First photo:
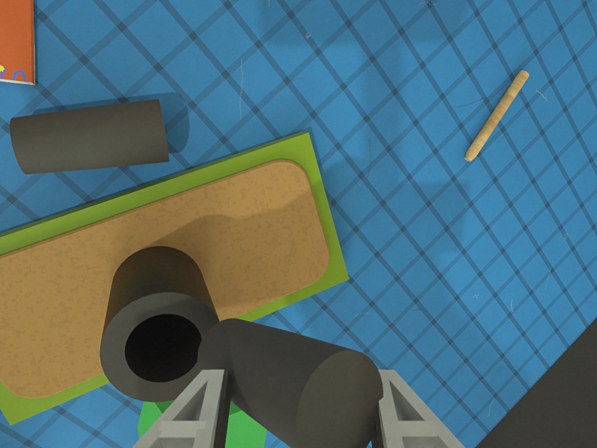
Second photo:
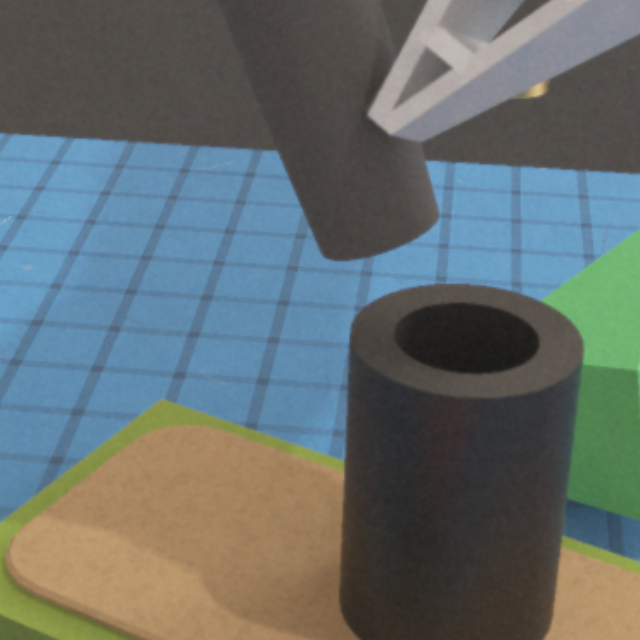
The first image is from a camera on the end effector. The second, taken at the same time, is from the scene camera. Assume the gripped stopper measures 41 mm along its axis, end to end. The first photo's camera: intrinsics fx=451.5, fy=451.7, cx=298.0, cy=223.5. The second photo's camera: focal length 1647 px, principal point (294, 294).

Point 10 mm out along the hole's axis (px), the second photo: (471, 267)
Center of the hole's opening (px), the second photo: (466, 337)
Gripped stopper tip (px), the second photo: (379, 232)
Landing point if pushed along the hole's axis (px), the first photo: (222, 333)
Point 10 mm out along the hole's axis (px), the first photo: (166, 369)
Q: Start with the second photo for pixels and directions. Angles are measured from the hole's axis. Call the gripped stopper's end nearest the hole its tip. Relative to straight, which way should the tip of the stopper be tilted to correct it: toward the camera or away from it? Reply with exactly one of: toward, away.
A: away
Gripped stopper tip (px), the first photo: (229, 352)
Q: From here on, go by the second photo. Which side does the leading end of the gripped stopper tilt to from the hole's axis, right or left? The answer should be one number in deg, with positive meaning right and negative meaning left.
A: 21
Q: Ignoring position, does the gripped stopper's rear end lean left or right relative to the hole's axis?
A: Left
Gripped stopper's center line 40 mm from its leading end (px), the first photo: (340, 407)
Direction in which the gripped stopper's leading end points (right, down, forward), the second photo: [0.33, 0.88, 0.34]
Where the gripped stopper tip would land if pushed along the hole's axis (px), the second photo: (376, 300)
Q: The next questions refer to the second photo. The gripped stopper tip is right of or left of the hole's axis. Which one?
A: Left
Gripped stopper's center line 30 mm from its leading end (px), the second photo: (305, 17)
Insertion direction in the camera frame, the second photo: [-0.02, 0.88, 0.47]
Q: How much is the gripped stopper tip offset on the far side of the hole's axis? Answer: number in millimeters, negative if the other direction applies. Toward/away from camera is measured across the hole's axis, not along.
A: 9
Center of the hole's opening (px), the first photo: (164, 348)
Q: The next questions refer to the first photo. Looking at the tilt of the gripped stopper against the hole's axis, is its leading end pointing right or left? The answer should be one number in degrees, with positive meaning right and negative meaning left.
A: -20
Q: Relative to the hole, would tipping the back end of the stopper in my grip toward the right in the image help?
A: No
